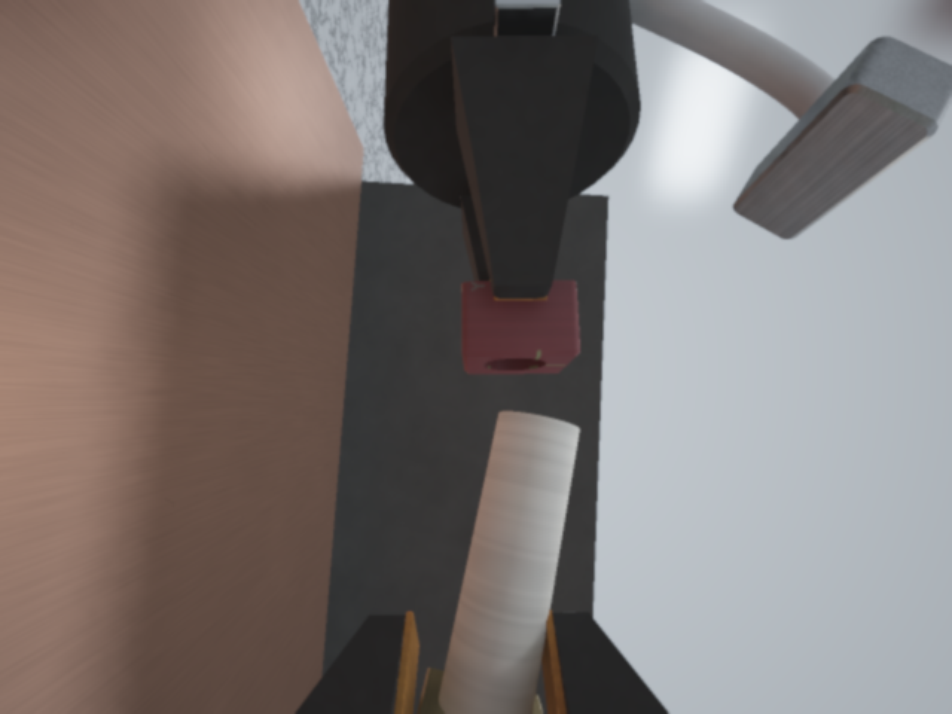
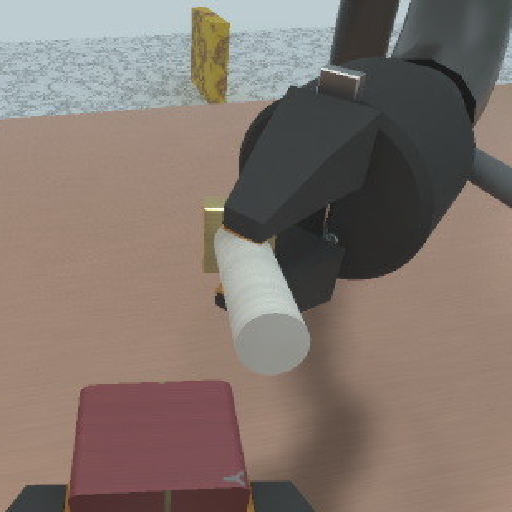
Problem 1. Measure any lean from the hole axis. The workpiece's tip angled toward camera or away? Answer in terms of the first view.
away

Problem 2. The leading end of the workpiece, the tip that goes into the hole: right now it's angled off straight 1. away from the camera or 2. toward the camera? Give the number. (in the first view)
1

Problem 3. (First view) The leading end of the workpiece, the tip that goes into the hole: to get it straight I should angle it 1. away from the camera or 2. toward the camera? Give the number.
2

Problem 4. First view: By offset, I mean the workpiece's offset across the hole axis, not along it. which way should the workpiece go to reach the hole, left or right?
left

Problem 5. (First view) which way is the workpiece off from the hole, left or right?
right

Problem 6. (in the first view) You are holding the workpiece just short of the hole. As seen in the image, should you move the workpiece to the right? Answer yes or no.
No

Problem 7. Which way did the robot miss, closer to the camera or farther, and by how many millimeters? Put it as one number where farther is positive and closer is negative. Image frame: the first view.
-27 mm

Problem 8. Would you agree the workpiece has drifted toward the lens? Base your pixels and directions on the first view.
Yes

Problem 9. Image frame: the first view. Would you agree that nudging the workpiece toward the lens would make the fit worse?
Yes

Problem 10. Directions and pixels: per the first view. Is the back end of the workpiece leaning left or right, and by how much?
Left, 13°

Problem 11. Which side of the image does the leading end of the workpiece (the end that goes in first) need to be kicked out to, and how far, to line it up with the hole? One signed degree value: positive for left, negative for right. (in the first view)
13°

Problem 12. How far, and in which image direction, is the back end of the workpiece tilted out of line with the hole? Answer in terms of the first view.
13° to the left
